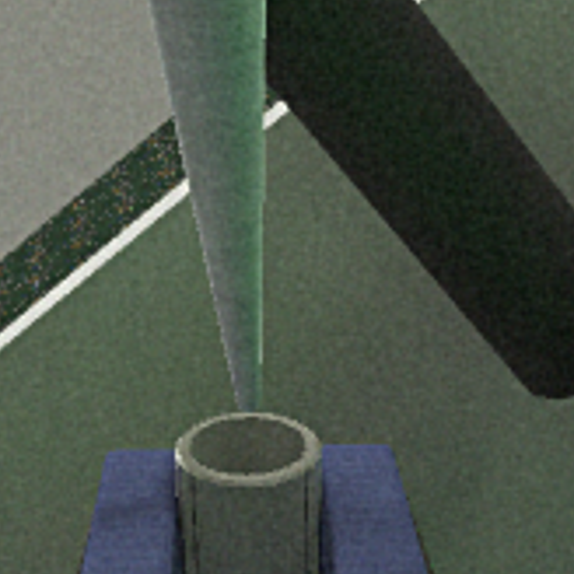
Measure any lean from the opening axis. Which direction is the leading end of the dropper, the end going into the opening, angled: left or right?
right

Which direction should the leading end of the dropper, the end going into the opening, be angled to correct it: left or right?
left

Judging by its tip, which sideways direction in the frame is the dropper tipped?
Right

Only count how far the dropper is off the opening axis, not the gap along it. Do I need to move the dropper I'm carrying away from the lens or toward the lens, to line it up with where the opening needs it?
I need to move it away from the lens.

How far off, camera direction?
1.6 mm too close to the camera.

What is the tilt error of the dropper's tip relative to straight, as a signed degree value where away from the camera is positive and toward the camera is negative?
+8°

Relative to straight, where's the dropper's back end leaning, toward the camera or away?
It's leaning toward the camera.

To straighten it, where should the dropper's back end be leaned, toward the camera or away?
It should be leaned away from the camera.
